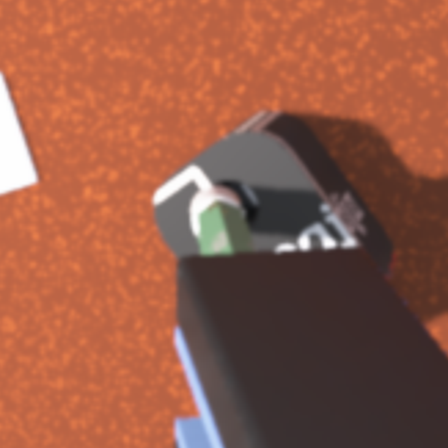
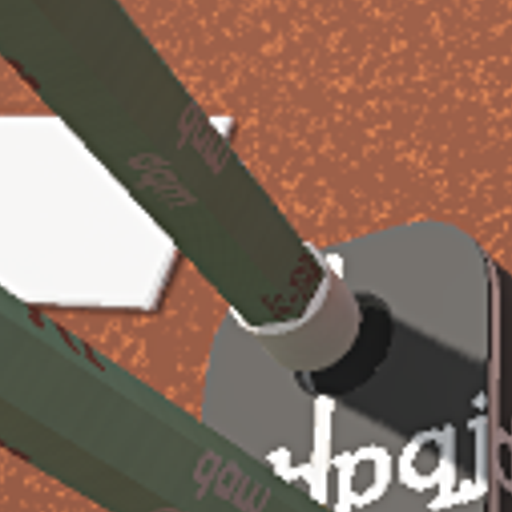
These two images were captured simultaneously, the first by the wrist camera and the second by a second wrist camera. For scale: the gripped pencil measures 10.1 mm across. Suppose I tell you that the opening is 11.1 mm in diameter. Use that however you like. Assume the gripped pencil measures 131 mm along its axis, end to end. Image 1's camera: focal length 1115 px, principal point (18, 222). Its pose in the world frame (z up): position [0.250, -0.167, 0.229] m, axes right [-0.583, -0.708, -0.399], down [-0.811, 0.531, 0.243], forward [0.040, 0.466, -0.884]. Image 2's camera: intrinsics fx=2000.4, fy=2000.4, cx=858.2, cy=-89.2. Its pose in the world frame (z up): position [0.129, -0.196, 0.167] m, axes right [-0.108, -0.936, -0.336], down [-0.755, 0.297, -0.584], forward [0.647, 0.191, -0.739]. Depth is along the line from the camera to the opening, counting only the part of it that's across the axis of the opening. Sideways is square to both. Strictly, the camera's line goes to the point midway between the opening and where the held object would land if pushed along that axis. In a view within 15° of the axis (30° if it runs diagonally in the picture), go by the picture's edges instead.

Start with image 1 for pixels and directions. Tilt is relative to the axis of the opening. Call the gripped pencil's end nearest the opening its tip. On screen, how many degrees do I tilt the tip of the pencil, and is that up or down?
3.1°, up

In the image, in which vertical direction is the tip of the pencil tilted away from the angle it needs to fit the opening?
Down

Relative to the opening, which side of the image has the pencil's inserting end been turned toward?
Left

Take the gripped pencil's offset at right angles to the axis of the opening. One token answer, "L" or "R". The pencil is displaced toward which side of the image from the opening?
L

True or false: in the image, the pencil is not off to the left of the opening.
False

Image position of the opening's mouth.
(230, 207)

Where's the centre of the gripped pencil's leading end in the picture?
(215, 209)

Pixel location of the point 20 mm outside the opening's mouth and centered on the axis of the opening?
(206, 231)

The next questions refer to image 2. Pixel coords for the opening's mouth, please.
(343, 344)

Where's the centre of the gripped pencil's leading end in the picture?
(314, 328)

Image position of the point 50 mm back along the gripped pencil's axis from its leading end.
(139, 118)

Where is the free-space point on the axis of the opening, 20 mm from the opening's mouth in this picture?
(235, 257)

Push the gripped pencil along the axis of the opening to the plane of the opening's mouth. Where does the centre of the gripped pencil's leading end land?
(326, 337)

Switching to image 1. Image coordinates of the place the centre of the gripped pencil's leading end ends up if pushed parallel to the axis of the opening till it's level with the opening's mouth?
(218, 207)
